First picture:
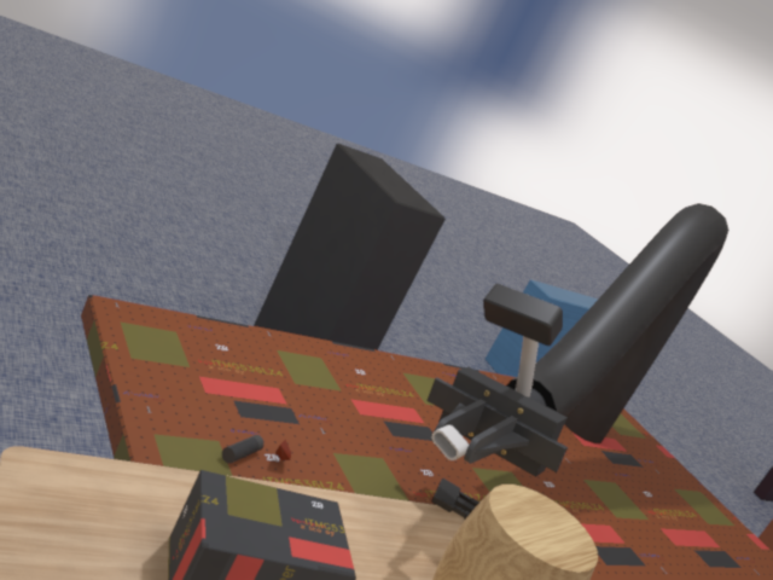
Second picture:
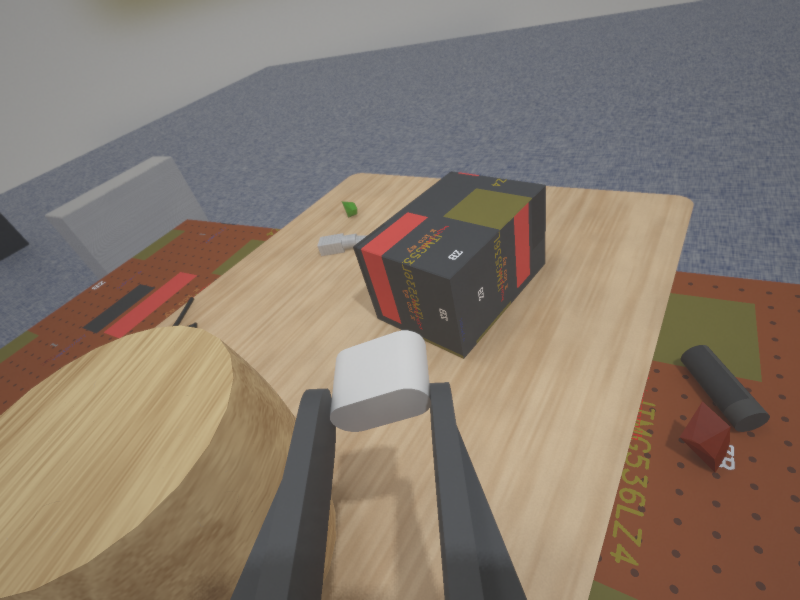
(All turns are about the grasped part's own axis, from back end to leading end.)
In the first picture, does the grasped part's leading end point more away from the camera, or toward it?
toward

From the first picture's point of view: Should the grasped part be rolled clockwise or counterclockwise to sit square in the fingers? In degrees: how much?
counterclockwise, 21 degrees
